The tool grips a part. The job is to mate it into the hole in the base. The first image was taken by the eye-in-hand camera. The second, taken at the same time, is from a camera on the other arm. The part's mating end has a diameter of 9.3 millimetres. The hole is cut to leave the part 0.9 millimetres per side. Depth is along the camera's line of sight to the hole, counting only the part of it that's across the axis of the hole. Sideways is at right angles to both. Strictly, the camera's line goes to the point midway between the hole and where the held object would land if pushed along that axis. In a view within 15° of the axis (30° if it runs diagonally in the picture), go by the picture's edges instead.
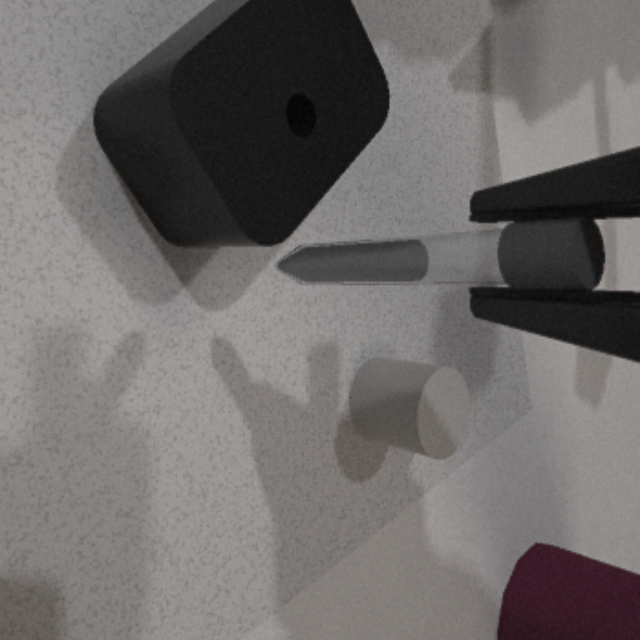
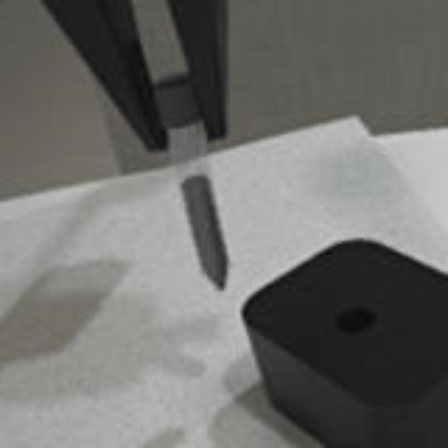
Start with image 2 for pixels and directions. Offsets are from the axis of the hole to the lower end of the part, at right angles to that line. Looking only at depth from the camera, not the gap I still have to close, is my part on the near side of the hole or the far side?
It's on the far side.

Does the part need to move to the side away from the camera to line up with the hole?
No
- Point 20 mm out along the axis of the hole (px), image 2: (343, 259)
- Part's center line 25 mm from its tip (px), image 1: (367, 262)

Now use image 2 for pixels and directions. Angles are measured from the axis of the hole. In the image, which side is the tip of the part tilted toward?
Left

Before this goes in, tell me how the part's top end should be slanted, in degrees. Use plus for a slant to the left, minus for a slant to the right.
+3°
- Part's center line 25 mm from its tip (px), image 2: (203, 217)
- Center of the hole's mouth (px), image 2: (354, 319)
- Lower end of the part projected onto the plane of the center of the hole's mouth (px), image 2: (226, 307)
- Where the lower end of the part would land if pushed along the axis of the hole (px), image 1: (259, 265)
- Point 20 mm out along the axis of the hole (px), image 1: (368, 100)
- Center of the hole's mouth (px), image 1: (302, 115)
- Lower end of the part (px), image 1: (277, 266)
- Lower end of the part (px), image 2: (221, 290)

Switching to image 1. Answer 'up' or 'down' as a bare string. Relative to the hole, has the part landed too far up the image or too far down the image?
down

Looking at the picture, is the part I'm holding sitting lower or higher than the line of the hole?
lower
